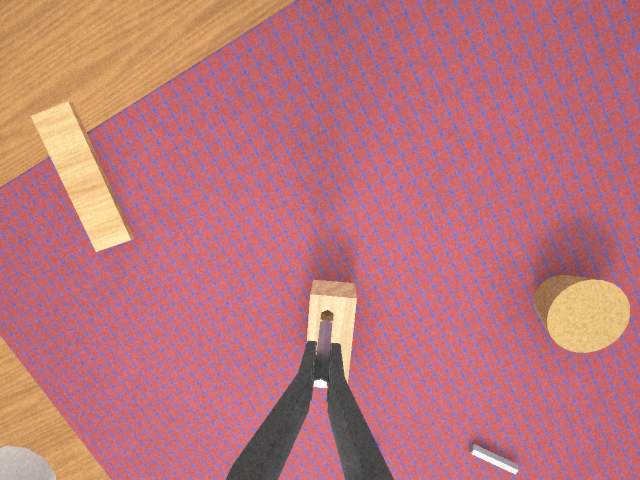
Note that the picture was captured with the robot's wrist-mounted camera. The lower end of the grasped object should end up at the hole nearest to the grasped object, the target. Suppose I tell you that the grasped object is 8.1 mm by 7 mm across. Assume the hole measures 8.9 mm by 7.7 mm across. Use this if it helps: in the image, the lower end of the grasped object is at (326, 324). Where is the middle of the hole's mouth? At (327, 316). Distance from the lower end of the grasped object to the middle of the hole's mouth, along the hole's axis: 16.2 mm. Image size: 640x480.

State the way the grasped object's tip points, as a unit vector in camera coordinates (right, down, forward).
[0.09, -0.57, 0.82]
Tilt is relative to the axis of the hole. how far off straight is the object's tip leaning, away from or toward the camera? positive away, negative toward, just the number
-22°
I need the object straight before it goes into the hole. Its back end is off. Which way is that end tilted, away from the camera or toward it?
Away from the camera.
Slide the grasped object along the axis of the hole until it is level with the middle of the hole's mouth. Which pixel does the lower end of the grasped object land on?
(327, 312)
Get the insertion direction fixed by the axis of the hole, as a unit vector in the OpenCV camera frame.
[0.05, -0.23, 0.97]
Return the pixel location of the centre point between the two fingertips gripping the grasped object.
(322, 358)
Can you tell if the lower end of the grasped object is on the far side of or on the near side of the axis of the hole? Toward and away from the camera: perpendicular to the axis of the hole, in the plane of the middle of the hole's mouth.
near side
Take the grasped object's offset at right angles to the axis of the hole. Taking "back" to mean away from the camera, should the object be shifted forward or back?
back
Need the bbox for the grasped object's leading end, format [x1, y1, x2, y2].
[320, 320, 331, 328]
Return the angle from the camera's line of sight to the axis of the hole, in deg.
25 deg
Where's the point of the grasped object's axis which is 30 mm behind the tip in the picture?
(321, 369)
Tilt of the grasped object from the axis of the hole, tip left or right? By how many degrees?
right, 1 deg
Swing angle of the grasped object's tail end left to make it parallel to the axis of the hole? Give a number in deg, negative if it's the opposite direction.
-1
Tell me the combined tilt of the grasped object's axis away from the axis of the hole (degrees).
22 deg
